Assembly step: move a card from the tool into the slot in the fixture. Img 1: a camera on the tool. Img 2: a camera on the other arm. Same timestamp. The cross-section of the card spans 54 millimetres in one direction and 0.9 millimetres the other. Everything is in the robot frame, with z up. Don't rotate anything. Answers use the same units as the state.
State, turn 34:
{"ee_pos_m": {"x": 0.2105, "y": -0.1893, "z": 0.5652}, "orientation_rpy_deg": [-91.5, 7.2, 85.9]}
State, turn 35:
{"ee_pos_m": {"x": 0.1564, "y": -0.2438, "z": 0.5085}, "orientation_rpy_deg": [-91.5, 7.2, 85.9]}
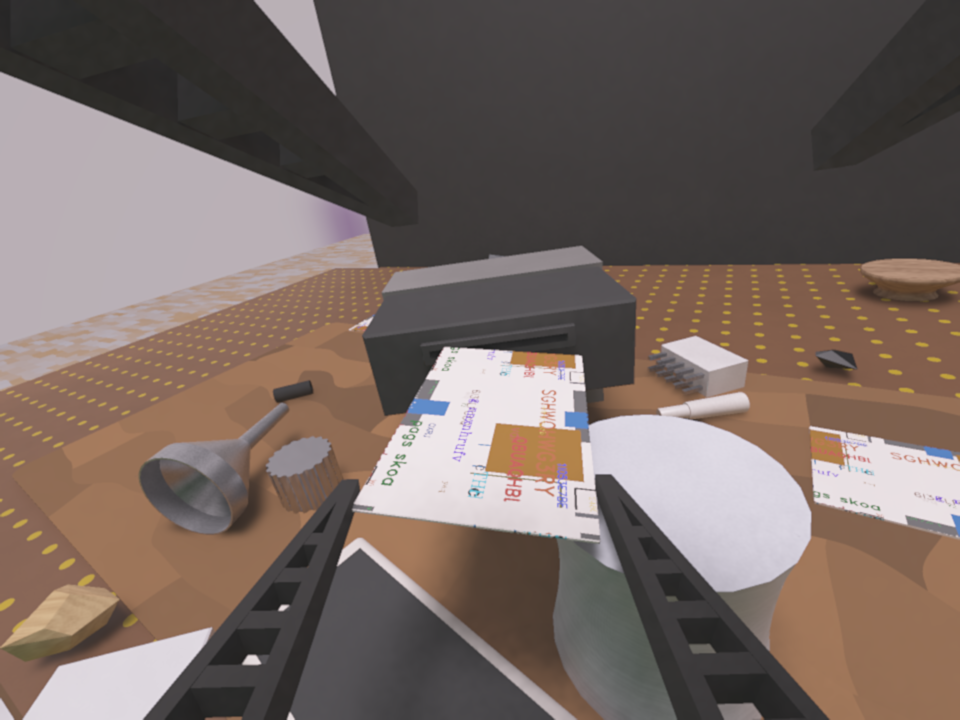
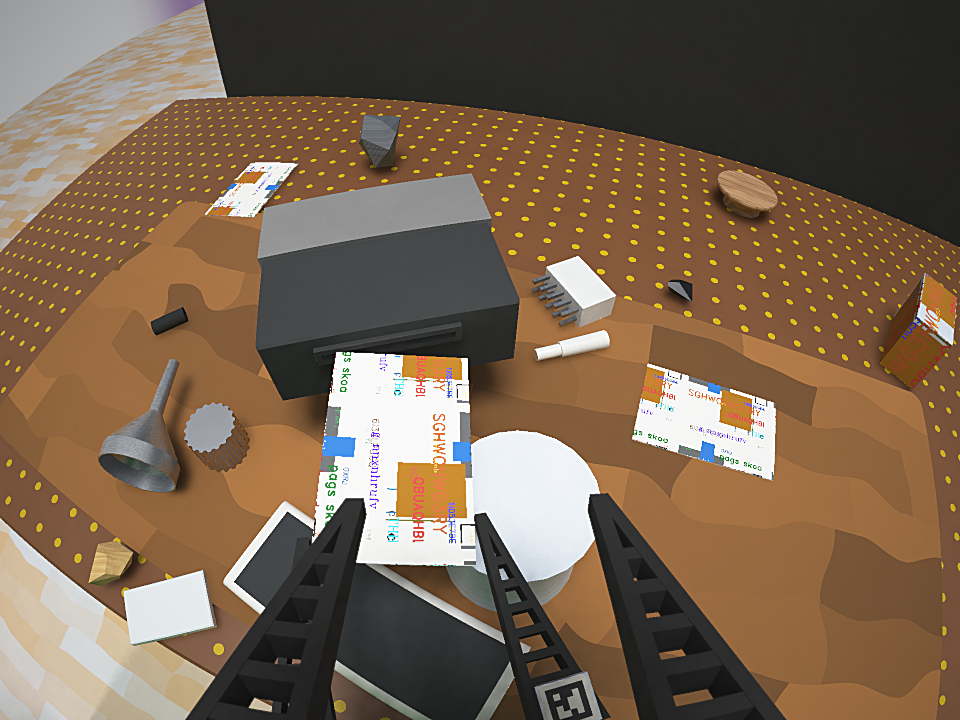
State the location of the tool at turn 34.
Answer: {"x": 0.2105, "y": -0.1893, "z": 0.5652}
